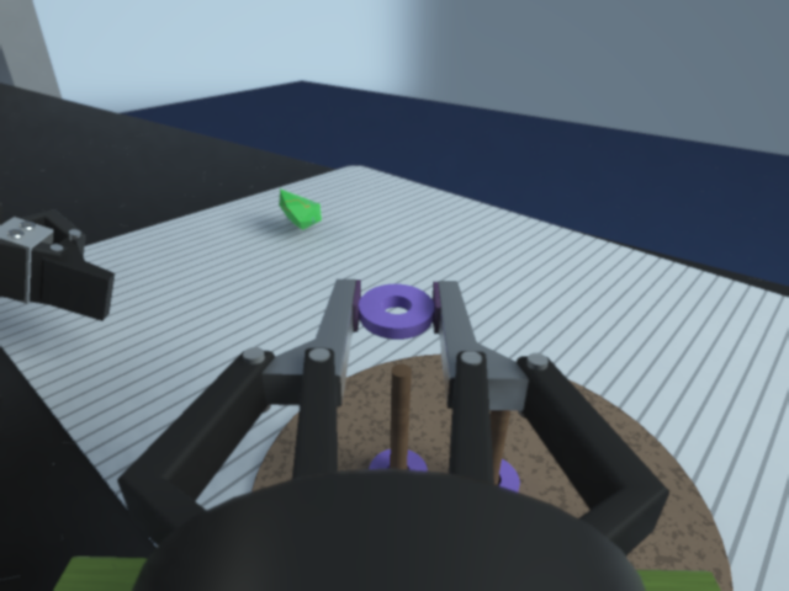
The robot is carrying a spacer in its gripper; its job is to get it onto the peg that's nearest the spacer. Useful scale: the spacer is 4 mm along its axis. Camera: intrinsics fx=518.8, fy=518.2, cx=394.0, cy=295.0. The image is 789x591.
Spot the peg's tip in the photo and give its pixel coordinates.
[401, 370]

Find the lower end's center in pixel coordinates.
[396, 316]

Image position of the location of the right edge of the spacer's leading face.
[433, 318]

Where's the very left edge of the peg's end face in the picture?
[391, 370]

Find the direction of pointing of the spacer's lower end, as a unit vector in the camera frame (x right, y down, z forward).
[-0.03, 0.82, 0.57]

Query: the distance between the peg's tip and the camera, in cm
16.8 cm

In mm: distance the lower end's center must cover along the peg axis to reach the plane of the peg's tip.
23.2 mm

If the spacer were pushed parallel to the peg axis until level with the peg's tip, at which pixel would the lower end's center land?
[394, 378]

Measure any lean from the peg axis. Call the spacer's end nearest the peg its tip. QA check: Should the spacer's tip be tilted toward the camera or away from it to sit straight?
The tip should be tilted 3° toward the camera.

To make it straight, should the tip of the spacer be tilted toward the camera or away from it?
The tip should be tilted 3° toward the camera.

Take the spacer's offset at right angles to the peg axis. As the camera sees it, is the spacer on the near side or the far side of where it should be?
the near side

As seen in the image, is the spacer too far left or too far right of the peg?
Too far left

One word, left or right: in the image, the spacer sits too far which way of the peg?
left
